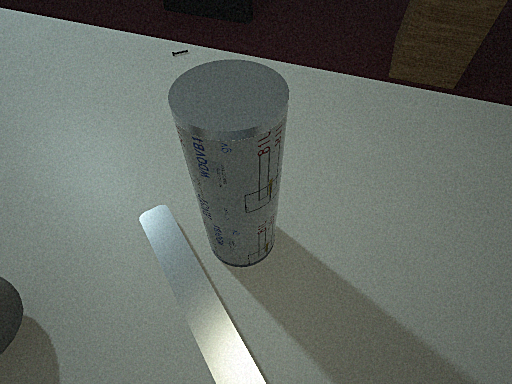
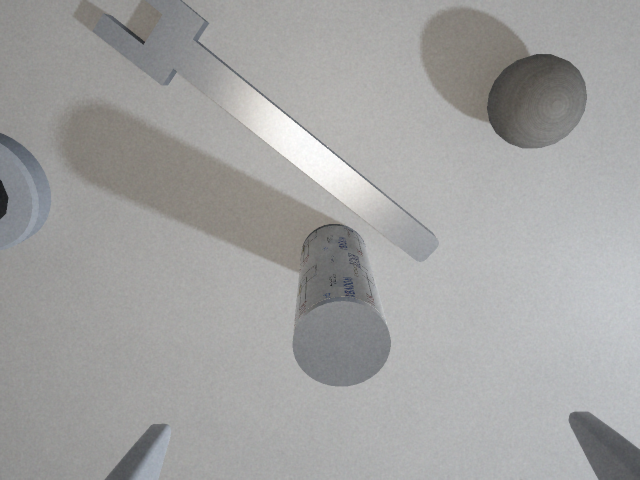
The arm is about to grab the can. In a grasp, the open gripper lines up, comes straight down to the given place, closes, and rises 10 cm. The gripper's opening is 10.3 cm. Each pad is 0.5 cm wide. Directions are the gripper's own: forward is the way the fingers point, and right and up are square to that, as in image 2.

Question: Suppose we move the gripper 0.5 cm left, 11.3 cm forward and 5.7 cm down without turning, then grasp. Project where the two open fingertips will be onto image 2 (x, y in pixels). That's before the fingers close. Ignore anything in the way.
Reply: (240, 364) and (436, 358)

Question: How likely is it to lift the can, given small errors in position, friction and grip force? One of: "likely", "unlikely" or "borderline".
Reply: unlikely

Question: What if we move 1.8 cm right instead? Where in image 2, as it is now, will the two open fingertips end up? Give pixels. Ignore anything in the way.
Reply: (238, 427) and (637, 415)

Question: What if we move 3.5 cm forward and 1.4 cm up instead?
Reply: (196, 315) and (520, 304)

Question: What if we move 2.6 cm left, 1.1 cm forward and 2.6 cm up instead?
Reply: (72, 320) and (463, 308)

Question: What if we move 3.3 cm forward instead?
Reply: (201, 356) and (517, 346)

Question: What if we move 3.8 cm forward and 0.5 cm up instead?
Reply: (202, 334) and (513, 324)

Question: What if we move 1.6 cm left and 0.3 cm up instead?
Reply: (105, 421) and (506, 410)

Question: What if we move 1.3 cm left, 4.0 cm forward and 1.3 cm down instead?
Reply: (172, 378) and (467, 369)
